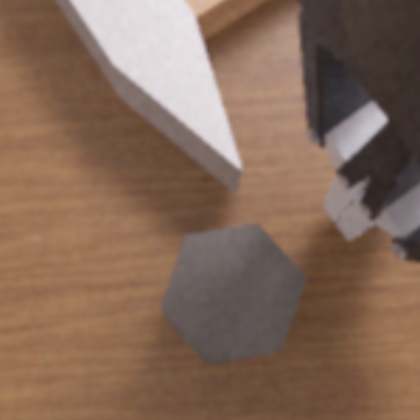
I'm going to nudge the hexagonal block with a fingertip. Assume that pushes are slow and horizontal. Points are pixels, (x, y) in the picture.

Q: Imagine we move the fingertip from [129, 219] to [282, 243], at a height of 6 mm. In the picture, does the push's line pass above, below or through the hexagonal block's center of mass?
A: Above it

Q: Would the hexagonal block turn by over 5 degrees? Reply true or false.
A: true
